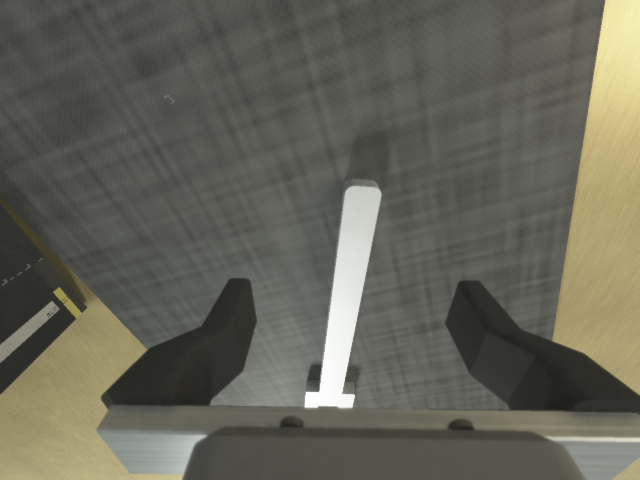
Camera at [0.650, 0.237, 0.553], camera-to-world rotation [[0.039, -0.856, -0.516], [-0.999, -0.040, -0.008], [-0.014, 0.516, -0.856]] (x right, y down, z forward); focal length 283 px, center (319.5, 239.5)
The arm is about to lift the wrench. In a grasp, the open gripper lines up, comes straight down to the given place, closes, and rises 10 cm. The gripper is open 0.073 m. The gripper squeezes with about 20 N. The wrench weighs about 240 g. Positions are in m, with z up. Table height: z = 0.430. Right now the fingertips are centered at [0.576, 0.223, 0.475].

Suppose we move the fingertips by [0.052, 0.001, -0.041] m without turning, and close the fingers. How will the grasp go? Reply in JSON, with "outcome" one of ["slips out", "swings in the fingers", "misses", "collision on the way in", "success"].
{"outcome": "misses"}

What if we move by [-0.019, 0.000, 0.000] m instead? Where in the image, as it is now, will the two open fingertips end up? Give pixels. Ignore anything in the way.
[257, 336] and [438, 339]

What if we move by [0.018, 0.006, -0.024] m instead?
[247, 227] and [425, 228]

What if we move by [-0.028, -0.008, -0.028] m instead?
[286, 304] and [430, 306]
